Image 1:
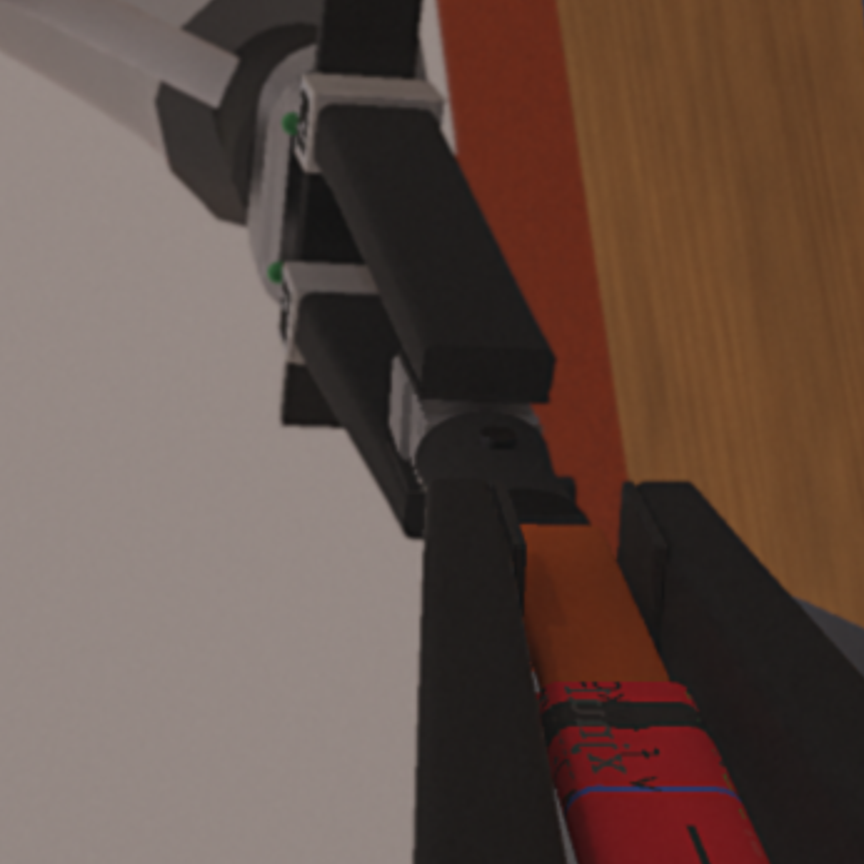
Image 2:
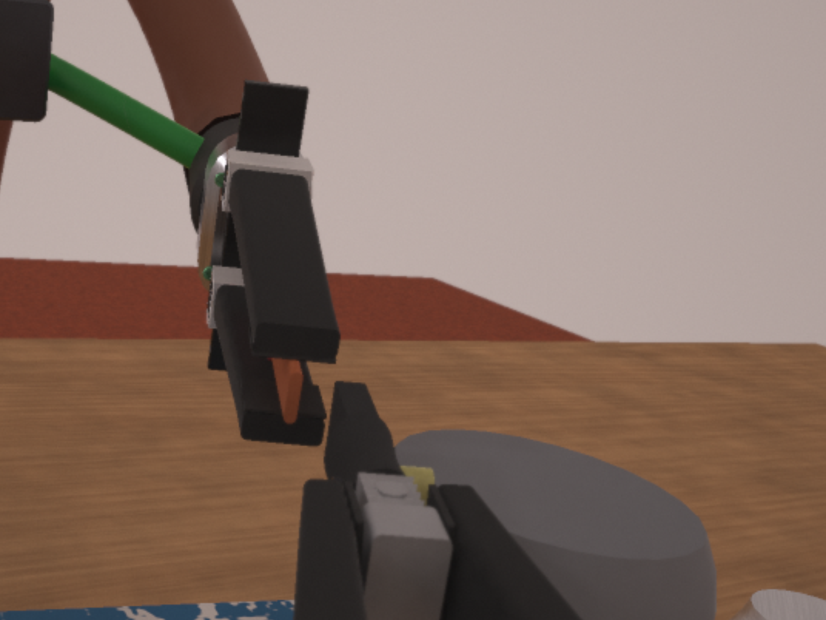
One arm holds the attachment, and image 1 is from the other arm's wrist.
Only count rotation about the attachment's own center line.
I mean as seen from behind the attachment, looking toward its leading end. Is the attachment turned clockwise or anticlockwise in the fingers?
clockwise
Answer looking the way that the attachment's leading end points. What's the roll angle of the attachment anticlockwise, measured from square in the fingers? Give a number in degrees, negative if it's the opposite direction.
-3.1
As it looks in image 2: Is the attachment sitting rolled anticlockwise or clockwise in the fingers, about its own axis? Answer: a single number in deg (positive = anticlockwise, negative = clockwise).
-3.1
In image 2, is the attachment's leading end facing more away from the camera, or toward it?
away
